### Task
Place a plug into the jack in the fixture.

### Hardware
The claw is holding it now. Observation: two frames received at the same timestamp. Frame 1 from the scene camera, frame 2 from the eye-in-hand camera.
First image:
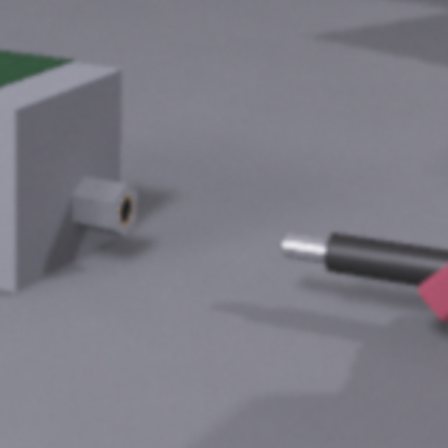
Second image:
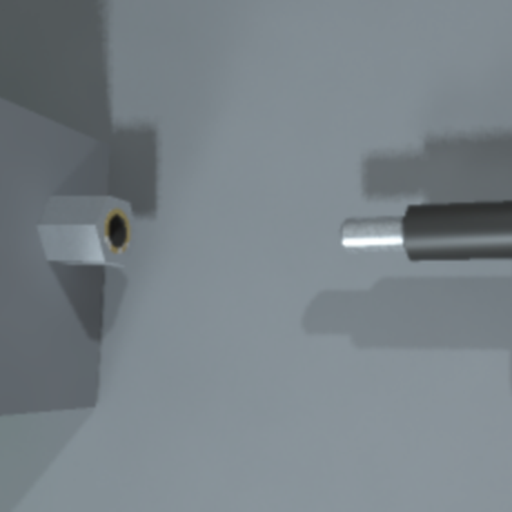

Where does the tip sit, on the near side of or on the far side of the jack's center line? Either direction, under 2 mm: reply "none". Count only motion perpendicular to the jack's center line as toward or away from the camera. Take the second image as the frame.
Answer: none
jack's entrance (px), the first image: (125,210)
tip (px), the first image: (283,244)
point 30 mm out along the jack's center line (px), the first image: (244,231)
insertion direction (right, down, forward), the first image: [-0.85, -0.10, 0.52]
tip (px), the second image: (343,235)
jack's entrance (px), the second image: (117,231)
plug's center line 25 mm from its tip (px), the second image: (500,230)
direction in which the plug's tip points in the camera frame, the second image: [-0.97, 0.00, 0.25]
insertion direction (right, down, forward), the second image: [-0.97, -0.03, 0.25]
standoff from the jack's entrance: 40 mm
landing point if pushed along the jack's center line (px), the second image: (122,233)
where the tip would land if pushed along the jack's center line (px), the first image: (124,216)
